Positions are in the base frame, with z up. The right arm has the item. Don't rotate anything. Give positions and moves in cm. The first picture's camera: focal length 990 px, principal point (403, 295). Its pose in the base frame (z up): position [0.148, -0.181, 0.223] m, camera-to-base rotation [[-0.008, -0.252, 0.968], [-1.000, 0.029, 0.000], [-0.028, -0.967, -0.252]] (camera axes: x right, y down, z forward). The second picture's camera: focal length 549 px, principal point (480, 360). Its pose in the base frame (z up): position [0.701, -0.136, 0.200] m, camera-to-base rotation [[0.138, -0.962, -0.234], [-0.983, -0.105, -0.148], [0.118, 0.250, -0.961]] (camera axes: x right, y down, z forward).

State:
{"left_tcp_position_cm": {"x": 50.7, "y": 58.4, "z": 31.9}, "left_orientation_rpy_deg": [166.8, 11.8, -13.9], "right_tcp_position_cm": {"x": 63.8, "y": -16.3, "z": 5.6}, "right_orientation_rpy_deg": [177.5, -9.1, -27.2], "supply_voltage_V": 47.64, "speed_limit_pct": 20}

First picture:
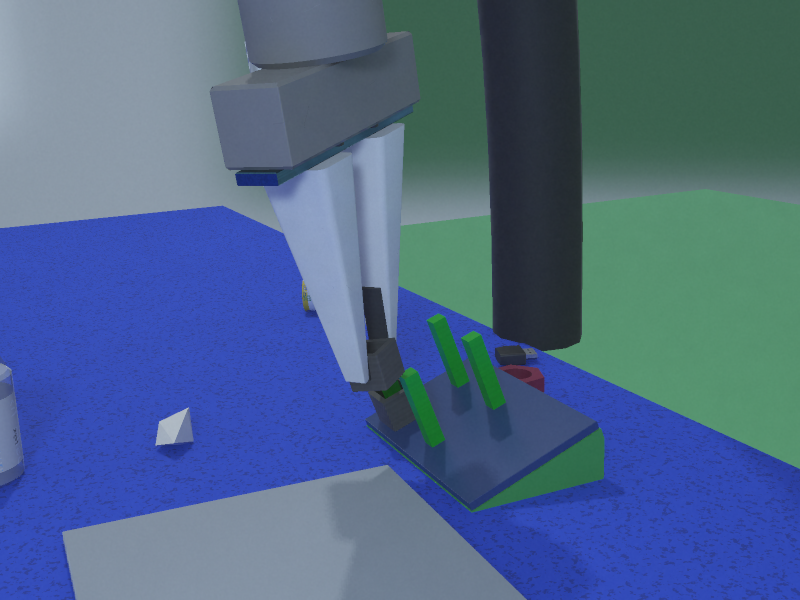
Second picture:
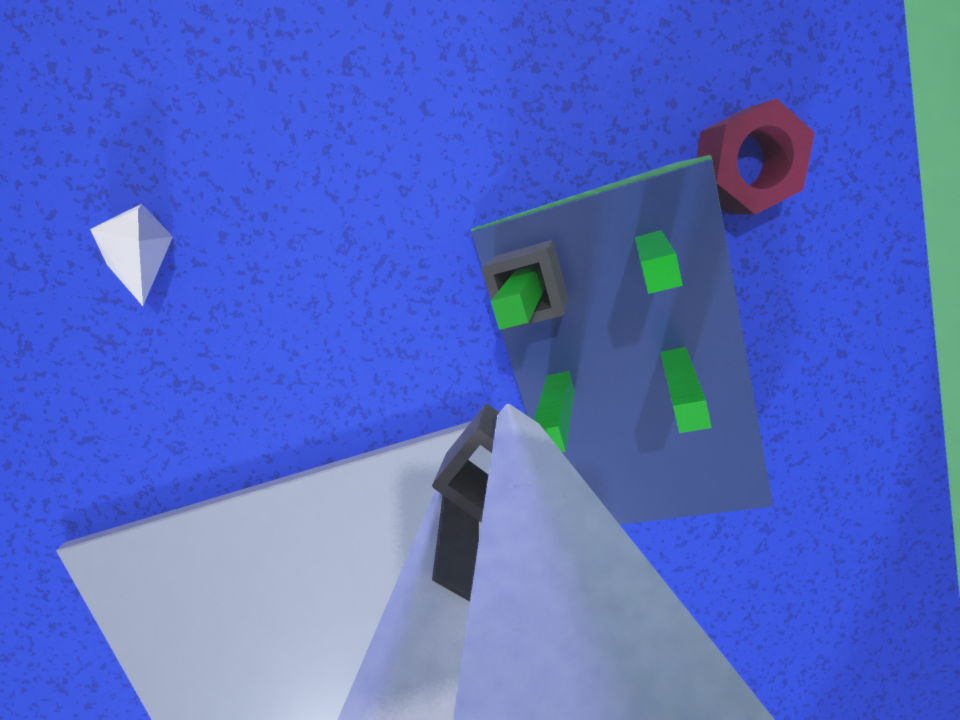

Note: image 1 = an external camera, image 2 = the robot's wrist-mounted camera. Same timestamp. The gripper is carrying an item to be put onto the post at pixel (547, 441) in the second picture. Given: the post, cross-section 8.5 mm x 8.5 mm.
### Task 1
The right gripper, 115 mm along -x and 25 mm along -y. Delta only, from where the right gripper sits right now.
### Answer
{"x": -11.5, "y": -2.5, "z": 0.0}

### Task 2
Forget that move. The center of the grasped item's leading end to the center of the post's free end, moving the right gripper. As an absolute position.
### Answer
{"x": 64.3, "y": -17.8, "z": 5.9}

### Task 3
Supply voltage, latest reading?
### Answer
47.64 V
